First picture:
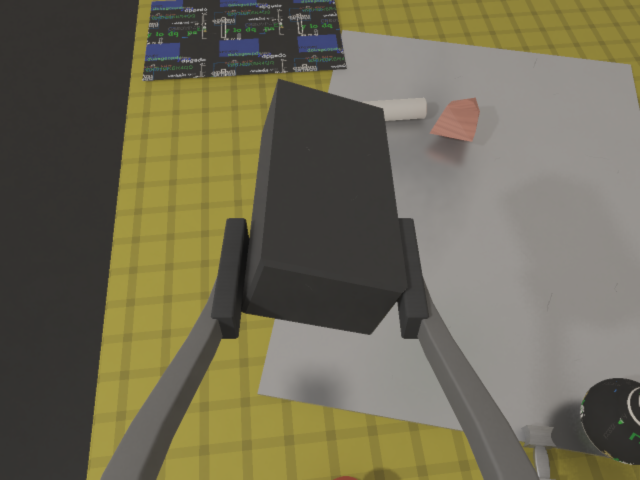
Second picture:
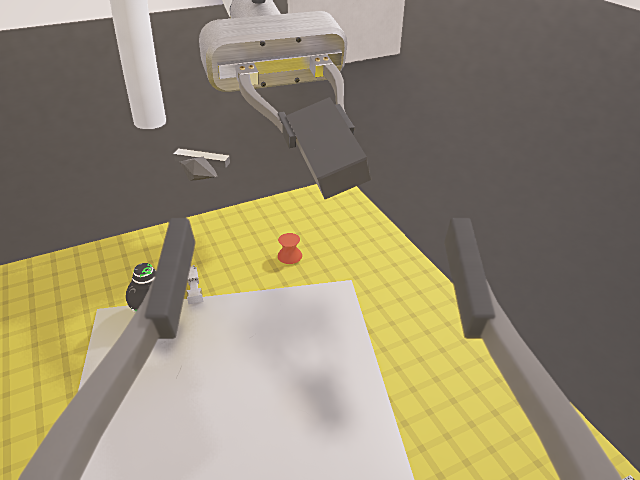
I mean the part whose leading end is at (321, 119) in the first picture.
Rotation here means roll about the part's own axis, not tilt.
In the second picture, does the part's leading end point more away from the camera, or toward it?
toward
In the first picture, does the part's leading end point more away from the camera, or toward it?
away
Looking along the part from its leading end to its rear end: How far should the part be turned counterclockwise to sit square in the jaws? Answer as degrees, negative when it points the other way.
-18.1
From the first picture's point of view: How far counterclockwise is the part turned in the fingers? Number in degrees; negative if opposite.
-18.1
